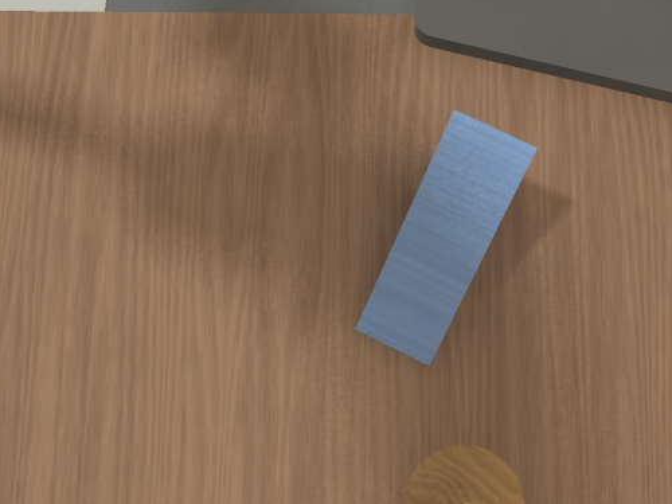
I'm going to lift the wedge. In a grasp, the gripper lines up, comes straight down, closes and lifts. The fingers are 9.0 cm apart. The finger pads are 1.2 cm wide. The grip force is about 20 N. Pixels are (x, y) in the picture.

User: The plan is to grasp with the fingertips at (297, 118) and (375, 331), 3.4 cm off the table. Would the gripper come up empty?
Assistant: Yes.
